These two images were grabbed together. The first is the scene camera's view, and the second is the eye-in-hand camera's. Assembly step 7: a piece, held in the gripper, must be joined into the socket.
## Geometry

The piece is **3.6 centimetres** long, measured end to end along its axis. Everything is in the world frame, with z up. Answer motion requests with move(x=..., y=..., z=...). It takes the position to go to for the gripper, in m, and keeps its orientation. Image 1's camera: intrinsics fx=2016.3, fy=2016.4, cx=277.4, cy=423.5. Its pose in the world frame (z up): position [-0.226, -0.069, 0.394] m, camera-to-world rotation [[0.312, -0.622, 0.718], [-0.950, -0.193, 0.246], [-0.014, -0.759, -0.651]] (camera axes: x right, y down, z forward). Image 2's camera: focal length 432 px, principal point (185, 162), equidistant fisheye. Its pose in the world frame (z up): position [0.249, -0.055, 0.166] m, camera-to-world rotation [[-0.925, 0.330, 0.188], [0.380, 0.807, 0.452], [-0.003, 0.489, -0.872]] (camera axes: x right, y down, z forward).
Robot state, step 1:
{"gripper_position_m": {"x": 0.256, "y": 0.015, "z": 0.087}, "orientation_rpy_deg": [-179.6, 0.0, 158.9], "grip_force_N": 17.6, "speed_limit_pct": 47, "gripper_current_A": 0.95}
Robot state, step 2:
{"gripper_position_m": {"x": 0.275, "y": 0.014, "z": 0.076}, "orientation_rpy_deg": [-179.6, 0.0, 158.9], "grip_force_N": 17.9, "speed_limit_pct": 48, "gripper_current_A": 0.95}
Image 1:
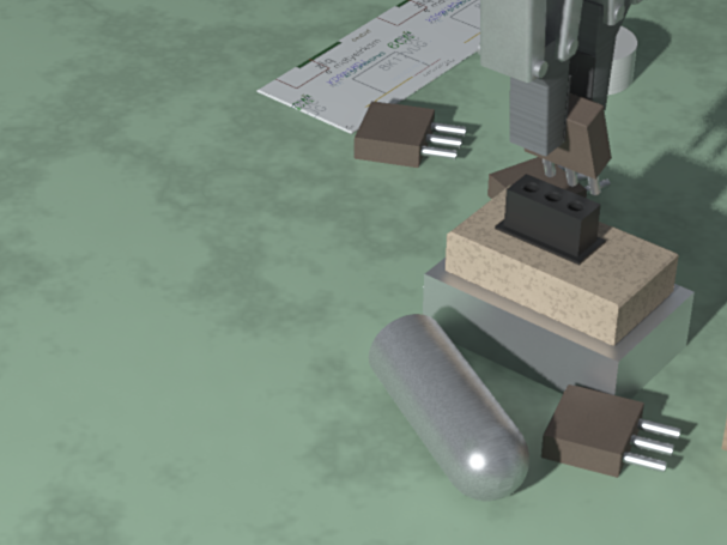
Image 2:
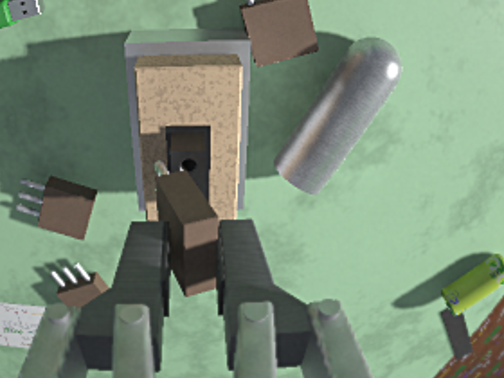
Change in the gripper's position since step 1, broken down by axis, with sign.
{"x": 0.019, "y": -0.001, "z": -0.011}

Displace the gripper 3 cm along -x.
move(x=0.245, y=0.014, z=0.076)

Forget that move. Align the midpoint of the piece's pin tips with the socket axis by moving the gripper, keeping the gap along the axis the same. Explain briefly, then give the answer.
Now at {"x": 0.275, "y": 0.014, "z": 0.076}
Move by {"x": -0.008, "y": 0.004, "z": 0.000}
x: 0.275 - 0.008 = 0.267
y: 0.014 + 0.004 = 0.018
z: 0.076 + 0.000 = 0.076
Answer: move(x=0.267, y=0.018, z=0.076)
